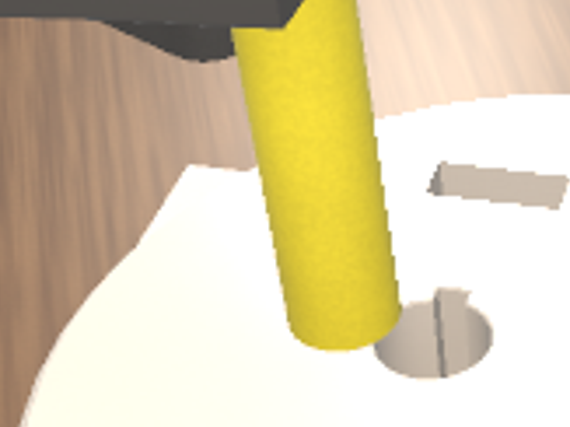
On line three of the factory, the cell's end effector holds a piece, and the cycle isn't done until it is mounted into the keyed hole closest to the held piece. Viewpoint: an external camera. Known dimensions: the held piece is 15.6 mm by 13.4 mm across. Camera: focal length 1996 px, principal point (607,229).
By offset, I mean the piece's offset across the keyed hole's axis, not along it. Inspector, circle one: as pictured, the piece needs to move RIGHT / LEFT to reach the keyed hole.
Right

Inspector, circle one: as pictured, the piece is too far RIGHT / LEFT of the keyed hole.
Left

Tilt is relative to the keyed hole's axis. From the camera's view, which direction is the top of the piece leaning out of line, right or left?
Left

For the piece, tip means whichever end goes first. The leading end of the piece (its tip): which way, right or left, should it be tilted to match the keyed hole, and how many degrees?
Left, 1.6°

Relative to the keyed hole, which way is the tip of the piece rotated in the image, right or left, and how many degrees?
Right, 1.6 degrees

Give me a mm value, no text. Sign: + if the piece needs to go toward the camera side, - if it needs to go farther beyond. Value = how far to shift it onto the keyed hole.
3.1

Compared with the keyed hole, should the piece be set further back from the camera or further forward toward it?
Further forward

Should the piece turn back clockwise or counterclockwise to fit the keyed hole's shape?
counterclockwise

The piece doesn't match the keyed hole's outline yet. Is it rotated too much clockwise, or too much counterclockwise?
It's rotated too much clockwise.
